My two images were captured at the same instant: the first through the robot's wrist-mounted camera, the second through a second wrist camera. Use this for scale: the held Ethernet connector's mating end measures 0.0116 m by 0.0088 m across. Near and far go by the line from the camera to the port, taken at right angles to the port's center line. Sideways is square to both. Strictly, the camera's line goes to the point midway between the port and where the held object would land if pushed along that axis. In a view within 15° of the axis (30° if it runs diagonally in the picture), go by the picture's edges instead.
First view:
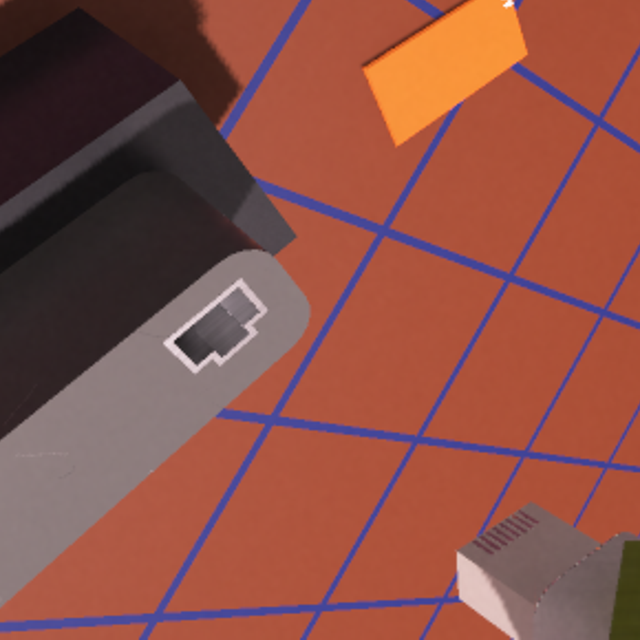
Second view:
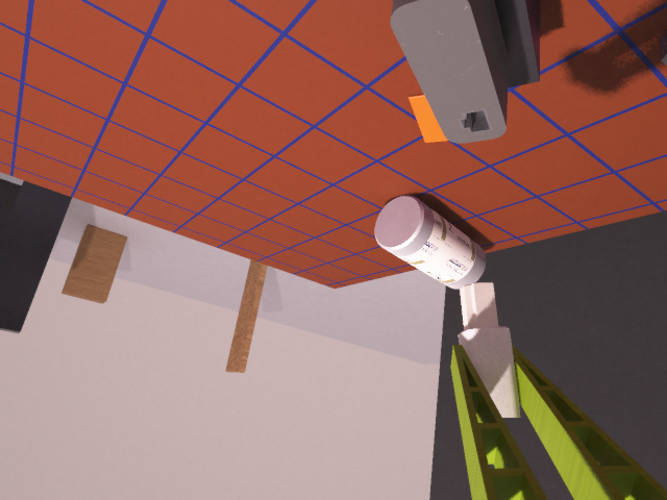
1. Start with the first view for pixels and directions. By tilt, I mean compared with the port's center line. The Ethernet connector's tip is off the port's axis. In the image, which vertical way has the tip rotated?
Down
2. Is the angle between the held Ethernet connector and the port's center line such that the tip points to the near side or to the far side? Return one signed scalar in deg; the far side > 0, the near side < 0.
+8
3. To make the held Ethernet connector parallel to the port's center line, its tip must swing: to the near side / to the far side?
near side
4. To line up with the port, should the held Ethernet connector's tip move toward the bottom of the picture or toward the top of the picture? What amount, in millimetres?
down, 4 mm
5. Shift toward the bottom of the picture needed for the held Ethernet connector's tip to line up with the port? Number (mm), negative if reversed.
+4
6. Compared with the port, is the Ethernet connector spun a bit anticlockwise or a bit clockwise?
clockwise
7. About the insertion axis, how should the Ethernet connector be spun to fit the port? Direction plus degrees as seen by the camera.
CCW 30°
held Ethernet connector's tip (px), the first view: x=494, y=547
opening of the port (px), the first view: x=217, y=326
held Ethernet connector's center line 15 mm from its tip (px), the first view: x=583, y=607
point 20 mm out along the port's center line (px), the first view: x=283, y=390
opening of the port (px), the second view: x=477, y=121
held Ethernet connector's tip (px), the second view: x=477, y=286
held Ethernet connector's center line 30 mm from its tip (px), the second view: x=488, y=377
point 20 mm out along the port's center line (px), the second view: x=474, y=166
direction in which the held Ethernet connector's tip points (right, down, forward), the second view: [-0.02, -0.95, 0.32]
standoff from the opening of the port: 66 mm
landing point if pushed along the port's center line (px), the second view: x=485, y=126
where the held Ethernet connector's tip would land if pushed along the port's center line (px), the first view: x=229, y=300
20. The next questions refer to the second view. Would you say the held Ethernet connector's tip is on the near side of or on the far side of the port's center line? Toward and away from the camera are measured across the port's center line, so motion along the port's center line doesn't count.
far side
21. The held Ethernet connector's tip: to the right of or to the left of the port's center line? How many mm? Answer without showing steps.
right, 3 mm
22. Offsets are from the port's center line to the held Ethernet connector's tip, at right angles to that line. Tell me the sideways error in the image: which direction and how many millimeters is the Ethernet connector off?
Right, 3 mm
